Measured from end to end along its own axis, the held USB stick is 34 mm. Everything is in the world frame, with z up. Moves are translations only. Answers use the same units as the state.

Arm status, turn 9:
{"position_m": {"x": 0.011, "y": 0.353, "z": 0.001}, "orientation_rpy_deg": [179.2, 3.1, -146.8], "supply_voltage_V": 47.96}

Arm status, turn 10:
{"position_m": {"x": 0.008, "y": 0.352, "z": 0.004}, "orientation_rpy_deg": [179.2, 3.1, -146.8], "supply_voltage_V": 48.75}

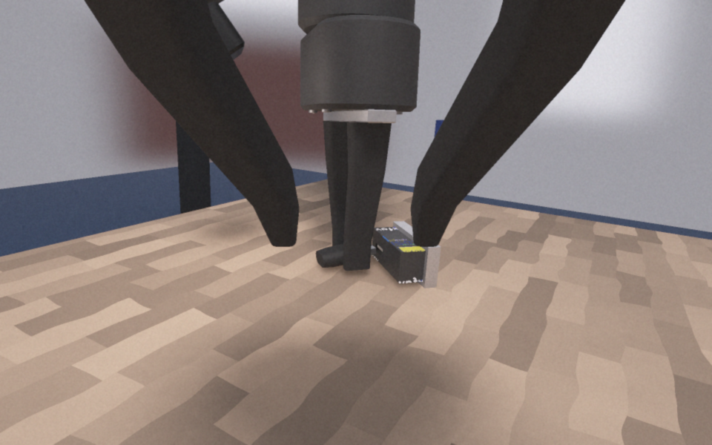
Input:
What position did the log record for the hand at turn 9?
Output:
{"x": 0.011, "y": 0.353, "z": 0.001}

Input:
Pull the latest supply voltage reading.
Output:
48.75 V
